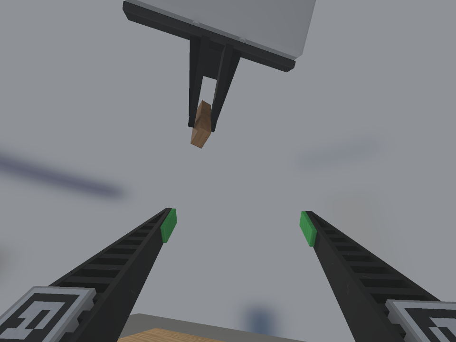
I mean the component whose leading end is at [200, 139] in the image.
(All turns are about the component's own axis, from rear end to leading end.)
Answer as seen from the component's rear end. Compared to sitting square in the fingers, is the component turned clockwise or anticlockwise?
anticlockwise

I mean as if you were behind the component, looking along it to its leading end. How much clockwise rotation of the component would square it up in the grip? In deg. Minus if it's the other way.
16
